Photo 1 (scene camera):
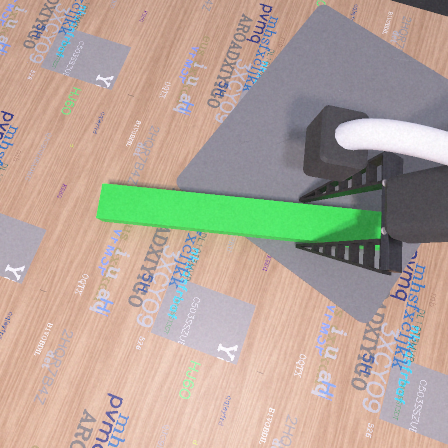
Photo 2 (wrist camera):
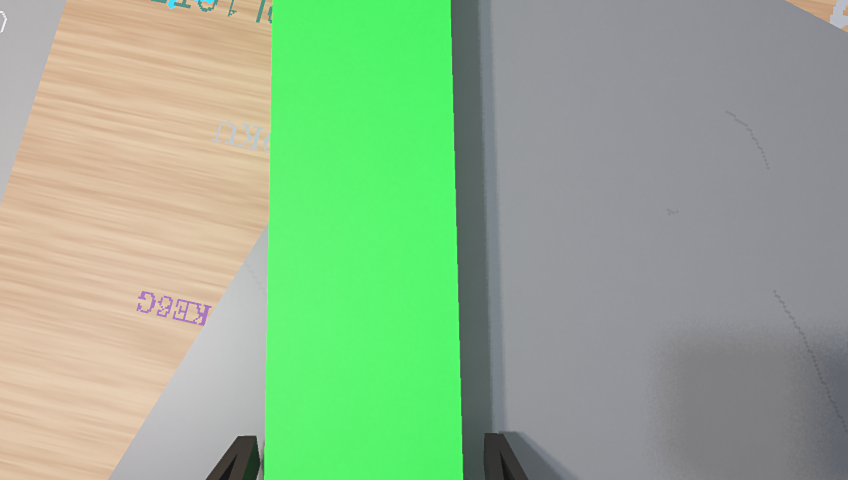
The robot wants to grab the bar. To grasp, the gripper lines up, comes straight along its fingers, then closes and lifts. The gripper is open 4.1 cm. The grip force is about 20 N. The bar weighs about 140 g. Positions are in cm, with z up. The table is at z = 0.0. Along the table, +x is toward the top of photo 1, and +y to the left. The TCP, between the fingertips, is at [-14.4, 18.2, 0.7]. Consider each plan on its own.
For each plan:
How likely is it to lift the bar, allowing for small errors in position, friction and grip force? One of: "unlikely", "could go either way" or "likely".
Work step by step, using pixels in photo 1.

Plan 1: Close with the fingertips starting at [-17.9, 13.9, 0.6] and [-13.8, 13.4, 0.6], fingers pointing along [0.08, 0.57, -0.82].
Open fingertips: [348, 260] and [351, 217]
Their height above the table: 0.6 cm
Way in: a finger hits the bar at [368, 214].
Answer: unlikely

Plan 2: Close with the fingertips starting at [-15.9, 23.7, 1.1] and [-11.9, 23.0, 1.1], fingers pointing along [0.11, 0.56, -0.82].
Open fingertips: [241, 238] and [248, 196]
Their height above the table: 1.1 cm
Way in: clear.
The fingers overlap it by 1.0 cm from their tips.
Width at the pads: 3.3 cm
Once gripped, the pads press on it about 5° from head-on.
Weight: about 140 g
Center of mass: [244, 217]
The pads can hold that.
Answer: likely

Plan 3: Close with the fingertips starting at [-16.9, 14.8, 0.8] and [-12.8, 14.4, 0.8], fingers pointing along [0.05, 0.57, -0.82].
Open fingertips: [339, 249] and [339, 206]
Their height above the table: 0.8 cm
Way in: clear.
The fingers overlap it by 1.3 cm from their tips.
Width at the pads: 3.2 cm
Once gripped, the pads press on it head-on.
Weight: about 140 g
Center of mass: [244, 217]
The pads can hold that.
Answer: likely

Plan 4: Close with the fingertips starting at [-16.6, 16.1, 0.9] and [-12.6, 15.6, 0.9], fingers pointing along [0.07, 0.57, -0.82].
Open fingertips: [324, 246] and [326, 203]
Their height above the table: 0.9 cm
Way in: clear.
The fingers overlap it by 1.2 cm from their tips.
Width at the pads: 3.2 cm
Once gripped, the pads press on it head-on.
Weight: about 140 g
Center of mass: [244, 217]
The pads can hold that.
Answer: likely

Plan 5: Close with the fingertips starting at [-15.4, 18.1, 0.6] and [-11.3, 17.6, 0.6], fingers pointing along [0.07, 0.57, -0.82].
Open fingertips: [301, 233] and [304, 191]
Their height above the table: 0.6 cm
Way in: a finger hits the bar at [317, 235].
Answer: unlikely

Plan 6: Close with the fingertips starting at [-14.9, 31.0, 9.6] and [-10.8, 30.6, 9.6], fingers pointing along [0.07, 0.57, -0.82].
Open fingertips: [137, 204] and [147, 147]
Their height above the table: 9.6 cm
Way in: clear.
Between the pads: nothing. They close 9.4 cm short of it.
Answer: unlikely

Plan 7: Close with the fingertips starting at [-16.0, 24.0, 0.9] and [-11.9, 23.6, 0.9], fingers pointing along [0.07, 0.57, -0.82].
Open fingertips: [237, 239] and [242, 196]
Their height above the table: 0.9 cm
Way in: clear.
The fingers overlap it by 1.2 cm from their tips.
Width at the pads: 3.2 cm
Once gripped, the pads press on it head-on.
Weight: about 140 g
Center of mass: [244, 217]
The pads can hold that.
Answer: likely

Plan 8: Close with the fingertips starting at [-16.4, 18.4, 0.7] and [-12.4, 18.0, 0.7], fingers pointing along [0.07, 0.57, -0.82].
Open fingertips: [298, 244] and [301, 202]
Their height above the table: 0.7 cm
Way in: clear.
The fingers overlap it by 1.5 cm from their tips.
Width at the pads: 3.2 cm
Once gripped, the pads press on it head-on.
Weight: about 140 g
Center of mass: [244, 217]
The pads can hold that.
Answer: likely
